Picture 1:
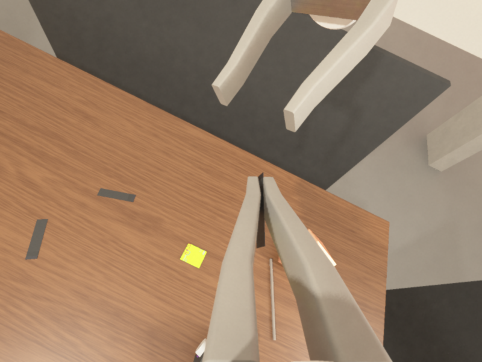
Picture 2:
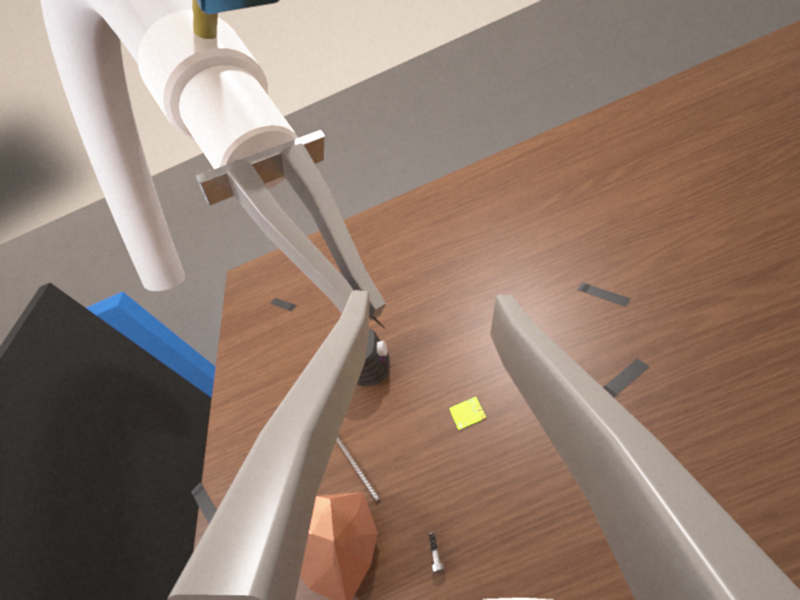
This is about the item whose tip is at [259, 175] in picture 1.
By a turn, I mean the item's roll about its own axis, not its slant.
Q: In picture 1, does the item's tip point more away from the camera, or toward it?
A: away
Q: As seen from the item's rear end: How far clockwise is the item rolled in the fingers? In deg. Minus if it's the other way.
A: 20
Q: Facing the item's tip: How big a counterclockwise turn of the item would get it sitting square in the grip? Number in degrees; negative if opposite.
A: -20
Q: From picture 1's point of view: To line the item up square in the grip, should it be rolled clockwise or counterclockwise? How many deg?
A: 20° counterclockwise
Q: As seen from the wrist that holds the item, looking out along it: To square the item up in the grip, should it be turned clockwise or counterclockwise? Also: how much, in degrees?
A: 20° counterclockwise
